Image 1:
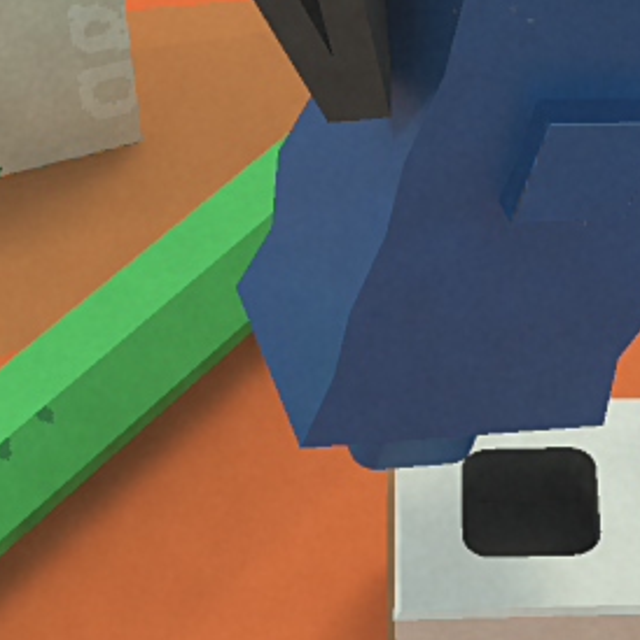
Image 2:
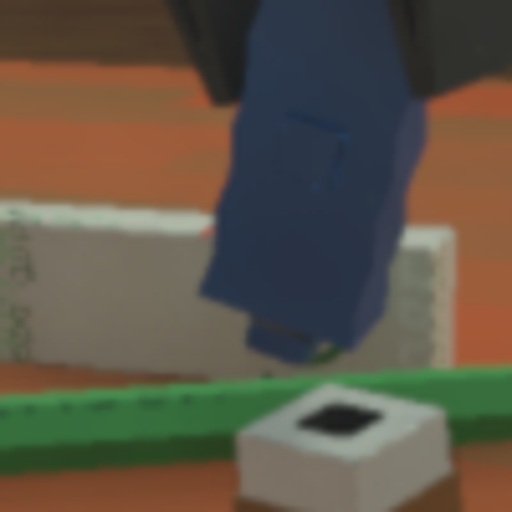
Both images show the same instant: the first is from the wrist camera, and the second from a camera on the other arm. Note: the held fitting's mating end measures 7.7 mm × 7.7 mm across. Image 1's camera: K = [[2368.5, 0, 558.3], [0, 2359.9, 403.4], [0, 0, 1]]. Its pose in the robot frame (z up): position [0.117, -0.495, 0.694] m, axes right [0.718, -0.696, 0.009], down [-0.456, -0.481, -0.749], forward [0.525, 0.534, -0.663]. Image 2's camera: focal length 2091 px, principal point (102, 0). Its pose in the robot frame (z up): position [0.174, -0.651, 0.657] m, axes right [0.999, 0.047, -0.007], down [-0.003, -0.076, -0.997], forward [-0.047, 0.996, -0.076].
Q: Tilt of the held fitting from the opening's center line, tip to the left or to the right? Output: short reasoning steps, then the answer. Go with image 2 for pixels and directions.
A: Tip at (282, 345)
30 mm back along its center line: (335, 107)
If it were straight, that would be at (257, 93)
The difference has a component of 76.1 px to the right
At about 9.01 px/mm, that's 76.1 / 9.01 = 8.4 mm
Its tail end leans asin(8.4 / 30) = 16° that way, so its tip points to the left
Answer: Left
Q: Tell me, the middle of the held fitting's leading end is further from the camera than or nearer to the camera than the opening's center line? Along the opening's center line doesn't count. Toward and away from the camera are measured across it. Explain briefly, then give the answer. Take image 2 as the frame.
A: Image 2: tip at (282, 345), opening at (340, 419)
Image 1: tip at (395, 421), opening at (530, 501)
Let g be the gap along the axis, d the offset away from image 2's camera, and s the offset to the right in image 2
s ≈ -5.6 mm
In image 2 it looks 8.8 mm out along the axis: 0.92 g + 0.38 d = 8.8
In image 1 it looks -8.1 mm across the axis (right is positive): -0.68 d + 0.73 s = -8.1
Solving: g = 7.1 mm, d = 5.9 mm
Answer: Further
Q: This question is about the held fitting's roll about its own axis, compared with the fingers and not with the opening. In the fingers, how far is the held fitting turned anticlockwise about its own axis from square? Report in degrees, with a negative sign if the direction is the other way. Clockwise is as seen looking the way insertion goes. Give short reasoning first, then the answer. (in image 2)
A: Across its tip, its midline runs from (252, 334) to (313, 357)
Square in the fingers, that would run from (258, 331) to (308, 361)
So it's rolled about 20° anticlockwise
Answer: 20
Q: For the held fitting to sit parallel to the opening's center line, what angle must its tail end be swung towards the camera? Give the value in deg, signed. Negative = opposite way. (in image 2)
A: -8
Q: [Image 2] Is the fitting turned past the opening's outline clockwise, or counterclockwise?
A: counterclockwise
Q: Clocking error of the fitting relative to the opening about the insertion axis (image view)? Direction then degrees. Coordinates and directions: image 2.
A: CCW 19 deg
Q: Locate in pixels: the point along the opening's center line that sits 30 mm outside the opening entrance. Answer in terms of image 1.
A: (533, 152)
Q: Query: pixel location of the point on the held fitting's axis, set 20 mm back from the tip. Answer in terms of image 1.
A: (493, 173)
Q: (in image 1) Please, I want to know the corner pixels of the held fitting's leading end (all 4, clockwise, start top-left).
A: (315, 377), (432, 370), (474, 464), (355, 474)
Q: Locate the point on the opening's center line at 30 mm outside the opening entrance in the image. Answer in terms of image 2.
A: (315, 163)
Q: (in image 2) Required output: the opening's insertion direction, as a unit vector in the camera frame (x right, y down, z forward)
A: [0.11, 0.98, 0.18]
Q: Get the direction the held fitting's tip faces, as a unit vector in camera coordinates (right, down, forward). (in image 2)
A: [-0.16, 0.93, 0.33]
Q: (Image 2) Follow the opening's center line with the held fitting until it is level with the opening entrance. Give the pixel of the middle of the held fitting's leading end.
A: (288, 404)
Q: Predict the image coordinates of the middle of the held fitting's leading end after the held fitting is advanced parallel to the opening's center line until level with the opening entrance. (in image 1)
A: (399, 494)
